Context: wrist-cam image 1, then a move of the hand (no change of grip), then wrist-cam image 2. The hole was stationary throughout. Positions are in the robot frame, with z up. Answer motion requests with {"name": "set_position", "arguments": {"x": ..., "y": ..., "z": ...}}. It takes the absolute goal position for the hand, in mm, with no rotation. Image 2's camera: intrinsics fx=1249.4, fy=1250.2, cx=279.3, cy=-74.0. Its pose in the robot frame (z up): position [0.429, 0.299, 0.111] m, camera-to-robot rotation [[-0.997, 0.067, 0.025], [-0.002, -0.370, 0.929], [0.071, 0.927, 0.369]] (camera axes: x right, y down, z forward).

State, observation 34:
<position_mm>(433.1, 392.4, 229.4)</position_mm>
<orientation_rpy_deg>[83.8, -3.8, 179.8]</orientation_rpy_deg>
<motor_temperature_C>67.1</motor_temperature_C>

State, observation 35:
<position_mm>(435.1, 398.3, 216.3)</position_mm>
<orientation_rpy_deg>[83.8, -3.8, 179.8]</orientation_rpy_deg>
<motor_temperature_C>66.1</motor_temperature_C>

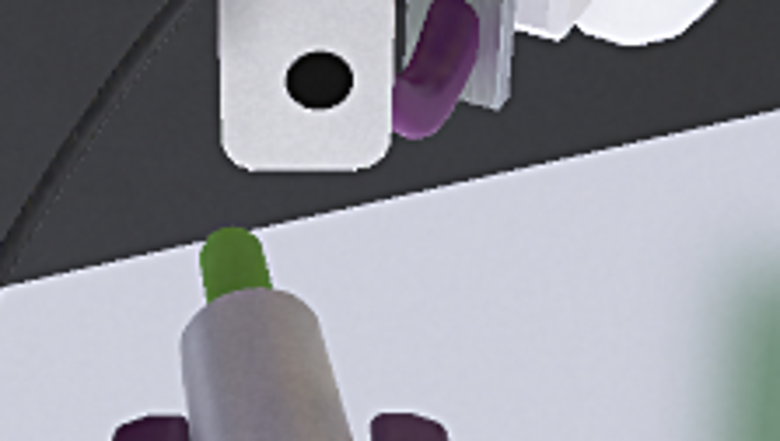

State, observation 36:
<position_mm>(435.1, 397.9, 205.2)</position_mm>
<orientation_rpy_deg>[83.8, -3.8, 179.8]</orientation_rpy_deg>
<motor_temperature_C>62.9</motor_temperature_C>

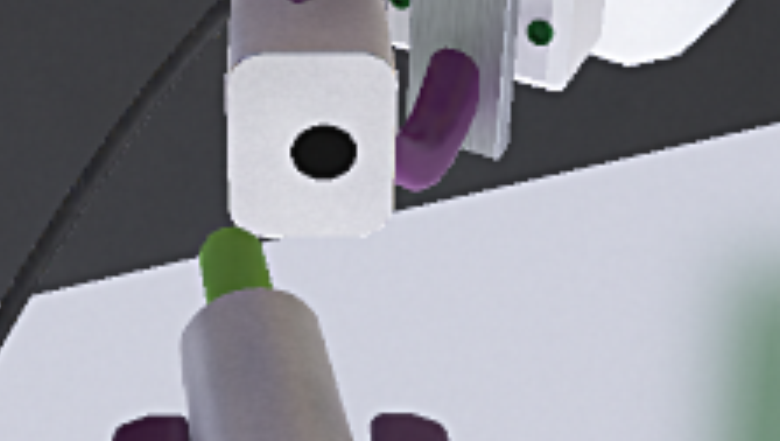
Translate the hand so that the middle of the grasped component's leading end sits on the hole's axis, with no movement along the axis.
{"name": "set_position", "arguments": {"x": 423.0, "y": 397.8, "z": 204.0}}

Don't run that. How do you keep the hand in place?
{"name": "set_position", "arguments": {"x": 435.1, "y": 397.9, "z": 205.2}}

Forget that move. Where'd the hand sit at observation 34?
(433.1, 392.4, 229.4)
